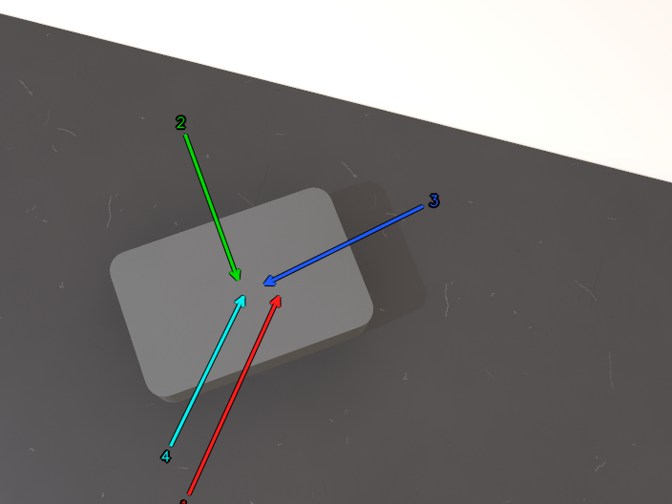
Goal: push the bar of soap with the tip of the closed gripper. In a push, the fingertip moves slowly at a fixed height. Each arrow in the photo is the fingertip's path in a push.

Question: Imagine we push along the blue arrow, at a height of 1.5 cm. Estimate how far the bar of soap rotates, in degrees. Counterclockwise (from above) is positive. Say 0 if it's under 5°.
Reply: 0
